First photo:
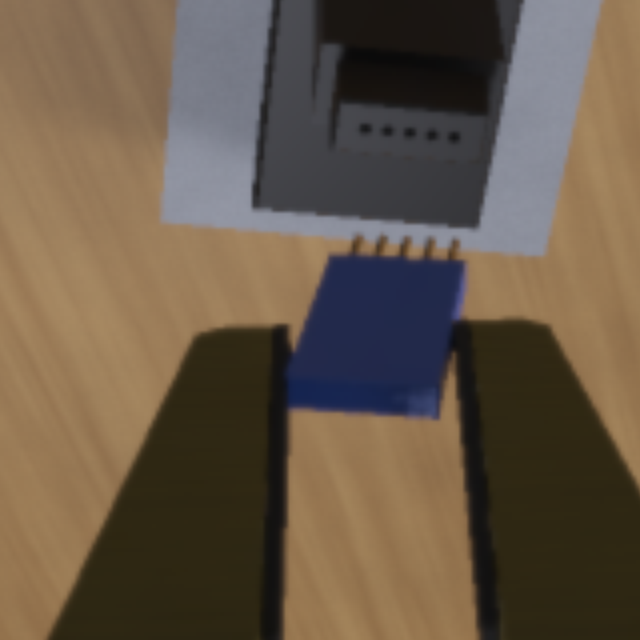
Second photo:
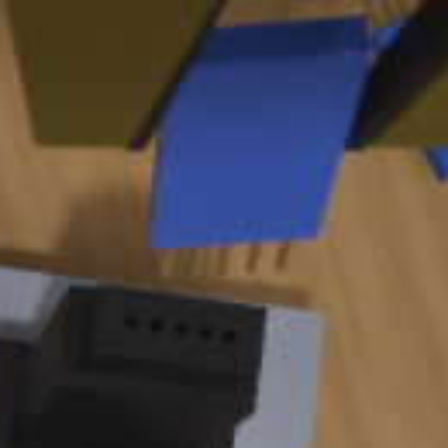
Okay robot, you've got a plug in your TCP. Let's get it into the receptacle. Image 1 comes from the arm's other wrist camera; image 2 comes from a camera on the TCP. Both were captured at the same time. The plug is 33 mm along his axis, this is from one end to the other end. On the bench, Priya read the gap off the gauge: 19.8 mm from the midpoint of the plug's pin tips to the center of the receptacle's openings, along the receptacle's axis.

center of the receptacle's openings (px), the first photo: (409, 133)
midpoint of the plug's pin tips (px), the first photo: (407, 240)
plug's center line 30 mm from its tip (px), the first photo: (365, 382)
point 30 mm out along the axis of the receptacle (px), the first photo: (419, 303)
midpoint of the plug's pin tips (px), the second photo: (222, 270)
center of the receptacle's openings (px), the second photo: (180, 328)
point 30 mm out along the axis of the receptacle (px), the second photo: (266, 234)
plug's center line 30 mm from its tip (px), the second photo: (263, 64)
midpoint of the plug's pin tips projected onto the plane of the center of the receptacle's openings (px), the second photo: (171, 327)
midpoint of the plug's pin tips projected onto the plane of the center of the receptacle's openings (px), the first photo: (401, 133)
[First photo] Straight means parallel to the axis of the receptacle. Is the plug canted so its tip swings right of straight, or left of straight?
Right
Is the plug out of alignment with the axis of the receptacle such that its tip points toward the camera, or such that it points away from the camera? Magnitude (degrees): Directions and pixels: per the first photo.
away, 13 degrees
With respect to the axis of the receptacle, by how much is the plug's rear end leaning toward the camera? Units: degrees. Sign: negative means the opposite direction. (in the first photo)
+13
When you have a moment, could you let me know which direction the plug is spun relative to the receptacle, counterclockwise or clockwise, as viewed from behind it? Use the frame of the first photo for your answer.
Counterclockwise
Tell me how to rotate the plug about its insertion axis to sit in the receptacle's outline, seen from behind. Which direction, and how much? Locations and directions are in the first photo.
Clockwise, 8 degrees
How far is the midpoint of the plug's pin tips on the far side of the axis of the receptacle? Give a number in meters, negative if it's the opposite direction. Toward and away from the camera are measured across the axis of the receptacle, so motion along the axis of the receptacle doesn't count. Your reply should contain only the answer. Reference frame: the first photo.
-0.0001
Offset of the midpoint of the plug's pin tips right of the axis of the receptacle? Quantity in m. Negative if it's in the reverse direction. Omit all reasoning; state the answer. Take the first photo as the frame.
-0.0009
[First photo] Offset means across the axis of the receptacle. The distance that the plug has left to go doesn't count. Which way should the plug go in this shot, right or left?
It should go right.
